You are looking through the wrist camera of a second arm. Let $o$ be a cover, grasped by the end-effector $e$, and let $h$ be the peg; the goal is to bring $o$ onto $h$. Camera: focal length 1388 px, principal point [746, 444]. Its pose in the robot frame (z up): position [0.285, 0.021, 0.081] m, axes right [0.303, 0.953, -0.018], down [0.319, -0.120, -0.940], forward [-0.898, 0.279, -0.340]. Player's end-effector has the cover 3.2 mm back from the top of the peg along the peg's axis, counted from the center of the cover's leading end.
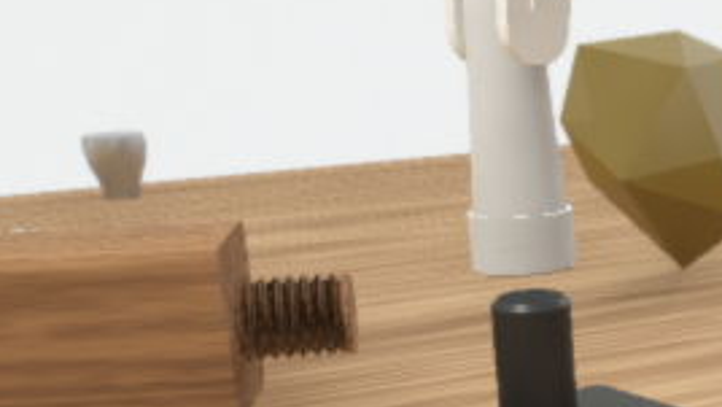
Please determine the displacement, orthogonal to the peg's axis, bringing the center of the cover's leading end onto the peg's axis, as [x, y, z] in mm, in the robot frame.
[7.4, -0.6, 0.0]

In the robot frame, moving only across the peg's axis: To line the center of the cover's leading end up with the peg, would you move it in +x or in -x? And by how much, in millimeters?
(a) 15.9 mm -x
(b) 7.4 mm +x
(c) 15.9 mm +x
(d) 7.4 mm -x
b

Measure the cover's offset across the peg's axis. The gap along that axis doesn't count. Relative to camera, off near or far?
Far

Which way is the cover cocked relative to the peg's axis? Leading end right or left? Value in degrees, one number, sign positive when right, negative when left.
0.9

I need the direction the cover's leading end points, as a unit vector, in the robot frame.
[0.04, 0.01, -1.00]
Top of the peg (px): [530, 296]
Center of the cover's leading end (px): [525, 267]
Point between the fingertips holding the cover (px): [506, 64]
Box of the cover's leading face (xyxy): [473, 257, 576, 277]
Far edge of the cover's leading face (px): [524, 258]
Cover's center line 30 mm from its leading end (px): [508, 78]
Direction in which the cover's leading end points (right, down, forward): [0.04, 0.95, 0.31]
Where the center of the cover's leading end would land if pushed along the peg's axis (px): [526, 286]
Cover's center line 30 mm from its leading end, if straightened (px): [511, 79]
